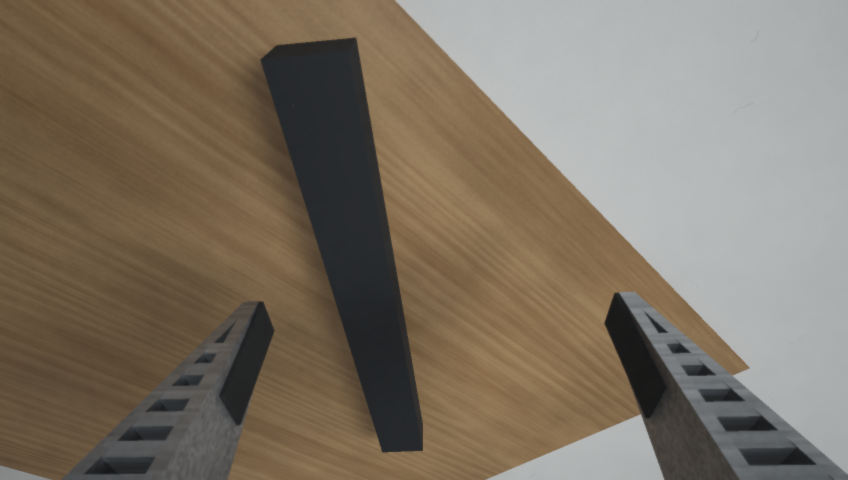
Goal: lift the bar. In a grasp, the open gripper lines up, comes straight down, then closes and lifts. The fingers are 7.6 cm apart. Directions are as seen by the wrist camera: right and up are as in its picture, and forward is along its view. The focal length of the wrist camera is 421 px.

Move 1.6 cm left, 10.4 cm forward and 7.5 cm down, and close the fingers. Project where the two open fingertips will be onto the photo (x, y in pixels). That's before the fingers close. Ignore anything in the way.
(315, 435) and (476, 433)

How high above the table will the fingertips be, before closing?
0.5 cm

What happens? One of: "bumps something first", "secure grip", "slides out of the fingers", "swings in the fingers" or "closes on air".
secure grip

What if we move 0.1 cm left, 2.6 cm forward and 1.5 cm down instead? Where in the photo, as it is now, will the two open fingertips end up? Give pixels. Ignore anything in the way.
(300, 351) and (566, 345)
